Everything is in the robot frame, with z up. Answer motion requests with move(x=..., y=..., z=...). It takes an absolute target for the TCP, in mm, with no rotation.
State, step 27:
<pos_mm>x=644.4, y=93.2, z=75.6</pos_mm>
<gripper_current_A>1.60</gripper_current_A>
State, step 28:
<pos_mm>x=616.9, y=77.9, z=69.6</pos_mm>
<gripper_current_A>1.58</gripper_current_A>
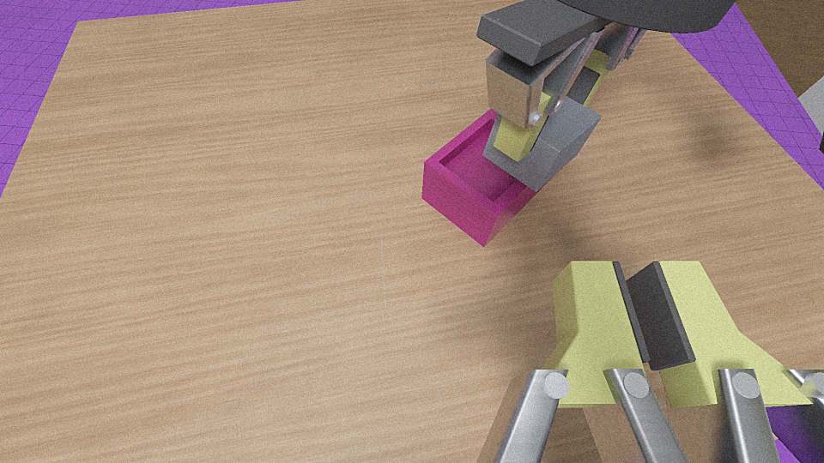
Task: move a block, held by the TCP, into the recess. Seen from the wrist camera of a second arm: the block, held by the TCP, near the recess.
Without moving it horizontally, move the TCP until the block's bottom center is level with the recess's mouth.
move(x=616.9, y=77.9, z=53.6)
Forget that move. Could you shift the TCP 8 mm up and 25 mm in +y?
move(x=616.9, y=102.9, z=77.6)
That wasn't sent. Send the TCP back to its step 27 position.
move(x=644.4, y=93.2, z=75.6)
